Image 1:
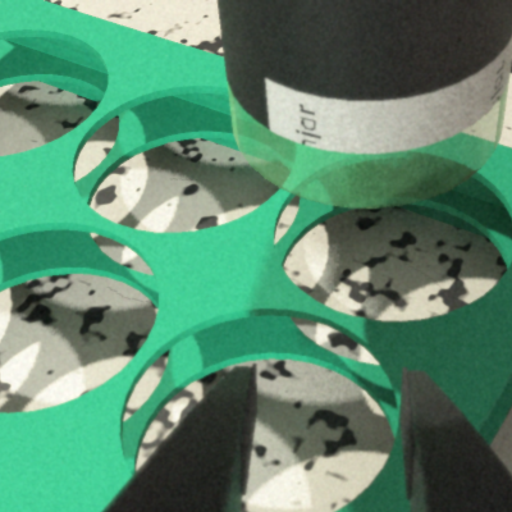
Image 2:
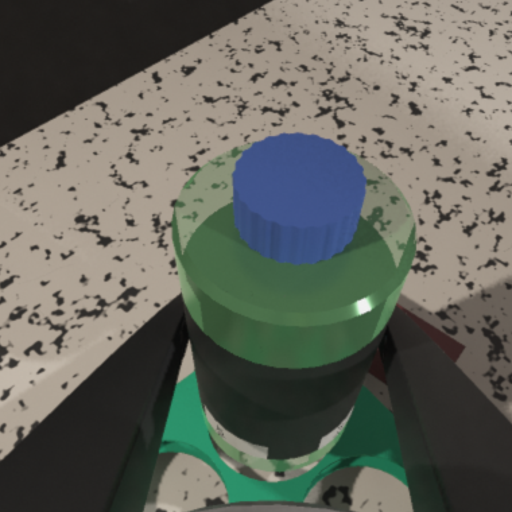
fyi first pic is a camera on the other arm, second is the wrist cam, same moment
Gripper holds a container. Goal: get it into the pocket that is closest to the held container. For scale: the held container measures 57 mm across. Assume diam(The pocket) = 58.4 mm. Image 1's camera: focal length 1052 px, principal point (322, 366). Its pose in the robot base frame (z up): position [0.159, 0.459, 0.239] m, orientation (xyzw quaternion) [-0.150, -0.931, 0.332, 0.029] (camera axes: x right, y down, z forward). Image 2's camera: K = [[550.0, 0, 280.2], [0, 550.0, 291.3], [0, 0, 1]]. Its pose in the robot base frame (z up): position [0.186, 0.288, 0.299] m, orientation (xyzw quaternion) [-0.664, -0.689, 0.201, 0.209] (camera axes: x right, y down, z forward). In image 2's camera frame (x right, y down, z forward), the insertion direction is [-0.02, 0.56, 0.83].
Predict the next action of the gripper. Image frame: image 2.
Shift the container 1.4 mm left and 7.1 mm away from the camera. Then push it straight in.
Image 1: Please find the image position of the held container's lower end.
(367, 120)
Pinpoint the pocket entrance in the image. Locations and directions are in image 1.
(394, 229)
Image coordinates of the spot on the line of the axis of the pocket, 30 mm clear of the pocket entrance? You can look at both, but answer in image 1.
(396, 129)
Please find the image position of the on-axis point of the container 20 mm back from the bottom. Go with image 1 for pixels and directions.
(367, 40)
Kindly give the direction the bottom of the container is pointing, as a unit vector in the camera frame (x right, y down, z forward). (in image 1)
[0.03, 0.61, 0.79]
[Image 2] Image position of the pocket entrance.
(272, 415)
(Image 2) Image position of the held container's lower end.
(275, 399)
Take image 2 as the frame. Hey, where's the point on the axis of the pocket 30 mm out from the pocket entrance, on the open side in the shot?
(272, 387)
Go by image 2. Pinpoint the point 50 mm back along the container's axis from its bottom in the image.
(282, 335)
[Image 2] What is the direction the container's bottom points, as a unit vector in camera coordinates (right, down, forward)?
[-0.05, 0.56, 0.83]
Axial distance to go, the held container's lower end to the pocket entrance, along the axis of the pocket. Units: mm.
35.4 mm
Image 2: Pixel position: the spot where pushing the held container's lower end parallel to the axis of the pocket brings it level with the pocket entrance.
(274, 430)
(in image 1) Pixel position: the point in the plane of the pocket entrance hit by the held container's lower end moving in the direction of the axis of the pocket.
(369, 240)
